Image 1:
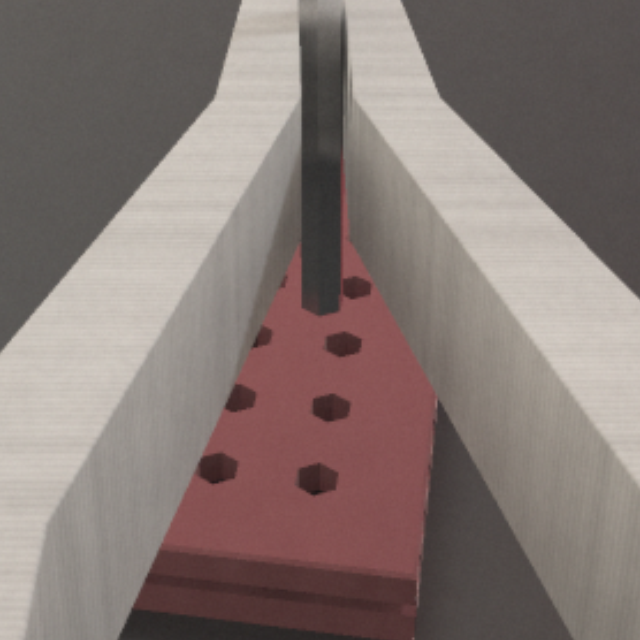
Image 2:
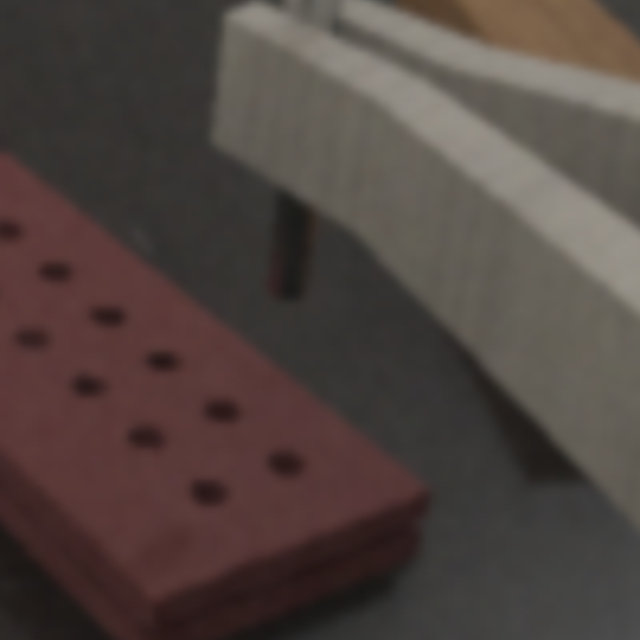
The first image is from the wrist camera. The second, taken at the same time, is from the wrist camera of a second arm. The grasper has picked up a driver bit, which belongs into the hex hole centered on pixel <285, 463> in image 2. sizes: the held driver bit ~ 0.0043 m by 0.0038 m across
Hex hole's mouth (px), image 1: (316, 479)
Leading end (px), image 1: (322, 305)
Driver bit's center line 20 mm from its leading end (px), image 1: (321, 126)
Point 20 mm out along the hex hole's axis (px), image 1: (318, 321)
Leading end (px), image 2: (286, 293)
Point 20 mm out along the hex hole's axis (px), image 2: (311, 303)
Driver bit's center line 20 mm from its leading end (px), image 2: (307, 119)
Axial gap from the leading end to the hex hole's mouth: 19.0 mm
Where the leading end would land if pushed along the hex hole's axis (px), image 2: (263, 445)
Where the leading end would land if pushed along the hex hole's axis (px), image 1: (320, 453)
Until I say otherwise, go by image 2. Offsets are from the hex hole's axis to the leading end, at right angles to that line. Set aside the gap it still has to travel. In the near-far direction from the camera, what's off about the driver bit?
It's too far from the camera.
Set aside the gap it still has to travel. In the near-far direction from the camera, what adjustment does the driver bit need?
Move it nearer the camera.
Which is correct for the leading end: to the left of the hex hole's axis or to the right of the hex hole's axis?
Left
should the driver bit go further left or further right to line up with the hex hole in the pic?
further right
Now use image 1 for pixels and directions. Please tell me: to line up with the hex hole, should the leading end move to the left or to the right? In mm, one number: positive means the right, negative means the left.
-0.4
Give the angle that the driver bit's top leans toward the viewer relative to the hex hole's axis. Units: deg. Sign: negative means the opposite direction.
-1
